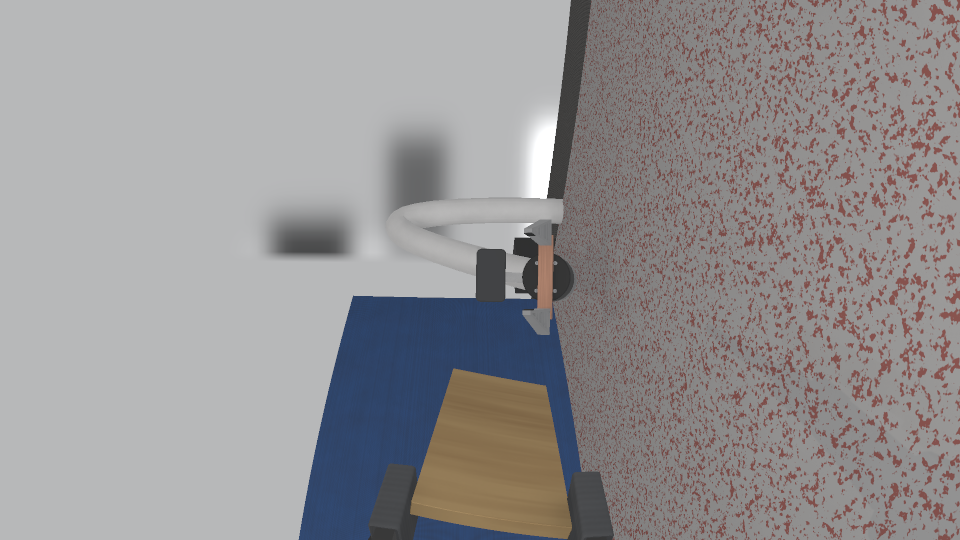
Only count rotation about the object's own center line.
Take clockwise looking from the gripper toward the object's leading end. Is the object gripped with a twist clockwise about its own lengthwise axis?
Yes
